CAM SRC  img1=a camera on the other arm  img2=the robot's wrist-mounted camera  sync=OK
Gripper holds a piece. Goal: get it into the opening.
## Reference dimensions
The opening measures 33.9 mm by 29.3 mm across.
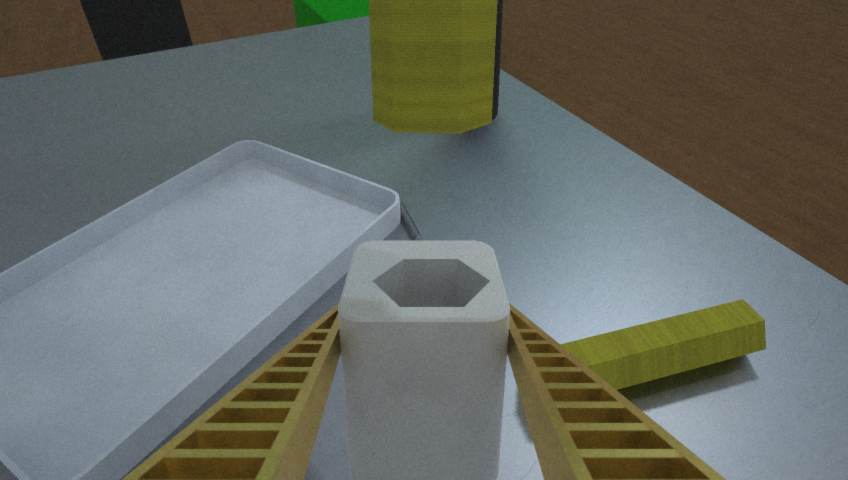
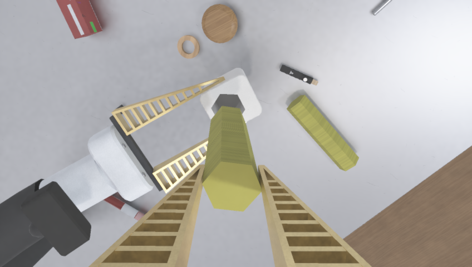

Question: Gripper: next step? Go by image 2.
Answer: Turn the piece 6° anticlockwise, as seen from its back end. Then push it straight in.
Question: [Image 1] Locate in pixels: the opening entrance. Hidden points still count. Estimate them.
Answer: (431, 280)
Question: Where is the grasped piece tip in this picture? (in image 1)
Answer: (431, 121)
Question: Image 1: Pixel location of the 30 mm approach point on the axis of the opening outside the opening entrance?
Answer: (431, 180)
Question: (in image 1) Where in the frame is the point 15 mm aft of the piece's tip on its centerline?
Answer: (432, 59)
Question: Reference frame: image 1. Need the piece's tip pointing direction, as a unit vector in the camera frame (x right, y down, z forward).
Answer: [0.00, 0.92, 0.40]
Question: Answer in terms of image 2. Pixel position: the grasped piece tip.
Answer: (228, 121)
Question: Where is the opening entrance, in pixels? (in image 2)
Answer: (228, 108)
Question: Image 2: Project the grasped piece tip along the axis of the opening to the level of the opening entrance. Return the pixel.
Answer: (227, 108)
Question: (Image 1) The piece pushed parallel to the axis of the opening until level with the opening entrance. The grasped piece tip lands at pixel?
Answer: (430, 281)
